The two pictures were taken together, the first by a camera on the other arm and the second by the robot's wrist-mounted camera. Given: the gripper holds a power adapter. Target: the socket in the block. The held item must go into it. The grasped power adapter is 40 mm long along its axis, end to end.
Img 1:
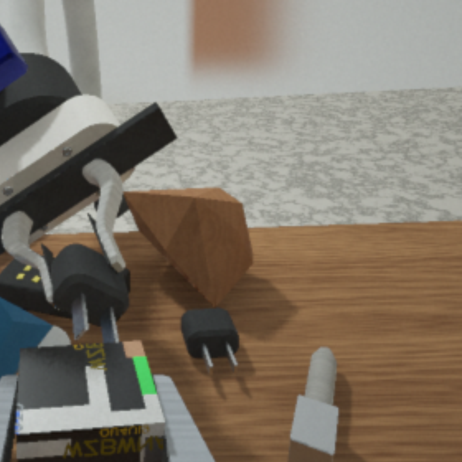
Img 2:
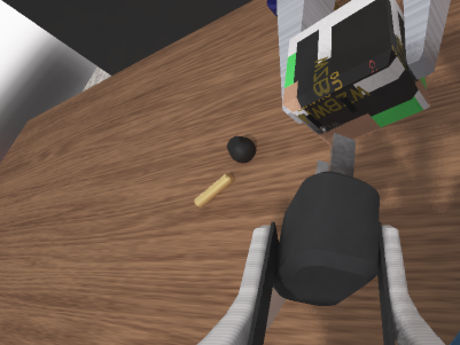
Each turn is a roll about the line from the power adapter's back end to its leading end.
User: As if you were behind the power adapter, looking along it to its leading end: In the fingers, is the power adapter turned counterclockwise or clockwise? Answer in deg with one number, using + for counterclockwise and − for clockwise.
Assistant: -23
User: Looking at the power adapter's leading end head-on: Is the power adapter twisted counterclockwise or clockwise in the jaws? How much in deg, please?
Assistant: counterclockwise, 23°
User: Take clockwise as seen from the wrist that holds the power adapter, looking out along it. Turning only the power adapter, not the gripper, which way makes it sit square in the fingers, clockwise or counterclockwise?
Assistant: counterclockwise
